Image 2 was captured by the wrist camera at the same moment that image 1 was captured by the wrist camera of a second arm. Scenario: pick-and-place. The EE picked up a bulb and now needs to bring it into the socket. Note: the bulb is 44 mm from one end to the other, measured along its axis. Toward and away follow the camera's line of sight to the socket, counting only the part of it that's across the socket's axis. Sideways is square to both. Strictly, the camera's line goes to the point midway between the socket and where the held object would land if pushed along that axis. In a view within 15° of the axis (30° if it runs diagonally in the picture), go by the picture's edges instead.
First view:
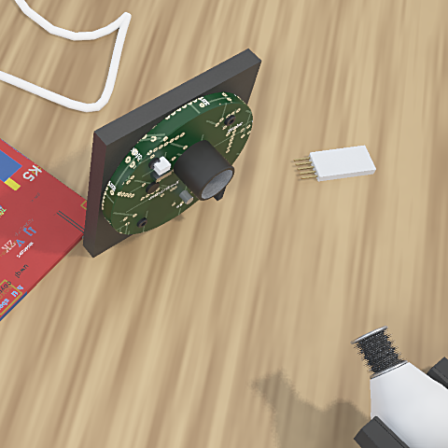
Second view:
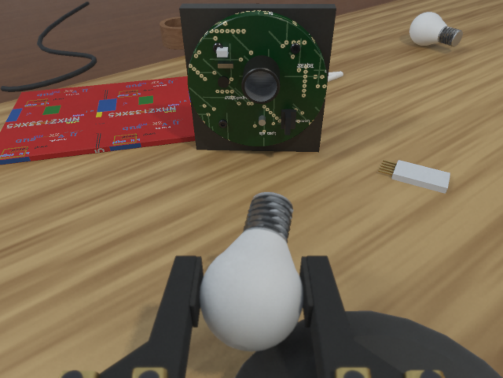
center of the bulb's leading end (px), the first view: x=368, y=333
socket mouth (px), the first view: x=217, y=184
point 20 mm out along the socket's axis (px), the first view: x=252, y=222
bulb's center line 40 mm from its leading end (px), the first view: x=430, y=444
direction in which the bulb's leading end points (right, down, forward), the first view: [-0.40, -0.87, 0.30]
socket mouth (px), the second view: x=260, y=86
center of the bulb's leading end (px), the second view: x=272, y=204
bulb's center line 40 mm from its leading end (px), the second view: x=243, y=329
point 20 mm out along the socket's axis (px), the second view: x=259, y=107
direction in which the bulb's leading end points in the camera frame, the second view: [0.21, -0.77, 0.60]
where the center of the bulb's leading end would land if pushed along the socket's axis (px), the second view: x=273, y=97
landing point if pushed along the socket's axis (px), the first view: x=226, y=185

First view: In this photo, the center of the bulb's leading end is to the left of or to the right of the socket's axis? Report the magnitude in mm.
right, 2 mm

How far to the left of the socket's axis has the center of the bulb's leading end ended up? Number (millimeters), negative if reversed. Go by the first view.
-2

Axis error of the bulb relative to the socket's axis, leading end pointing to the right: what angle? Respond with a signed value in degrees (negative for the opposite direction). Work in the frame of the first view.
15

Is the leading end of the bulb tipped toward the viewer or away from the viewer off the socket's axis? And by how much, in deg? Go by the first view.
toward, 5°

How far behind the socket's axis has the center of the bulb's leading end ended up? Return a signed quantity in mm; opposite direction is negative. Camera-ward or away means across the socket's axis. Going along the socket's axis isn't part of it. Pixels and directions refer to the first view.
7

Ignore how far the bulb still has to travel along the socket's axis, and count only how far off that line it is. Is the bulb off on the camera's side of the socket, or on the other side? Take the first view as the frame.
the other side

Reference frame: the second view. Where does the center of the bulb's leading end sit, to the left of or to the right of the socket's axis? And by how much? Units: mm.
right, 6 mm

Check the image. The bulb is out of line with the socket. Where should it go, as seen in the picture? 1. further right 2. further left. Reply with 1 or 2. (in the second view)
2

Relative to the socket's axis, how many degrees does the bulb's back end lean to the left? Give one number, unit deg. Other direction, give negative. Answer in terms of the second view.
10

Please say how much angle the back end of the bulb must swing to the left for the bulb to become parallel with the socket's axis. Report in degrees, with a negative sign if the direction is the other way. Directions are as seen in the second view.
-10

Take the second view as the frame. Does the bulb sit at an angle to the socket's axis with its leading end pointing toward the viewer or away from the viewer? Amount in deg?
toward, 12°
